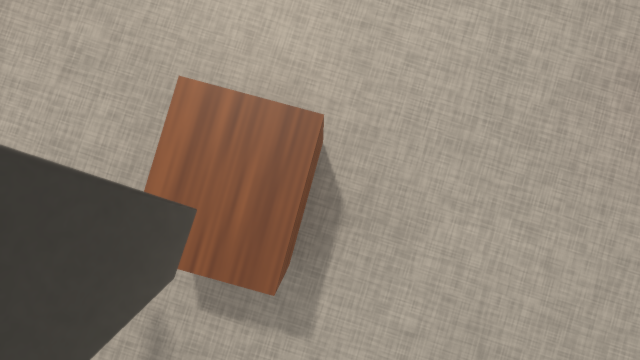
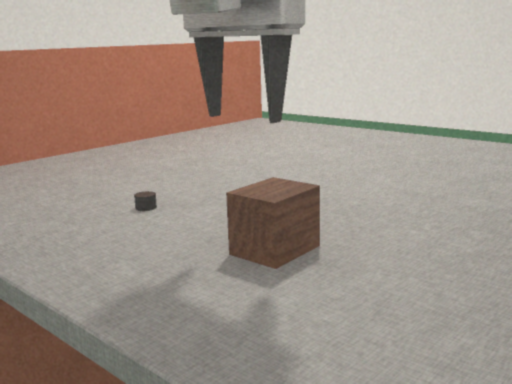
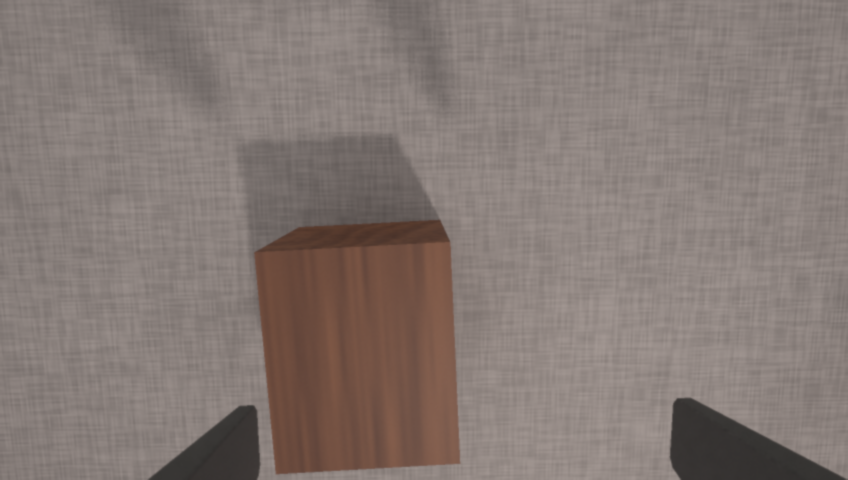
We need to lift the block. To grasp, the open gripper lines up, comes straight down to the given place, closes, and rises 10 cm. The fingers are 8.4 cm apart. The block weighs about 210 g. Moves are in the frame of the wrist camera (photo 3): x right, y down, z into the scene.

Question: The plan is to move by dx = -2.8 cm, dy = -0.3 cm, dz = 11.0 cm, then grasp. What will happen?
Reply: It's held firmly, and lifts cleanly.

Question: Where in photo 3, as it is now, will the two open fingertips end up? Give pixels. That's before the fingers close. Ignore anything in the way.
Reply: (272, 331) and (479, 328)

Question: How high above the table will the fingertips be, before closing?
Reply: 3.3 cm
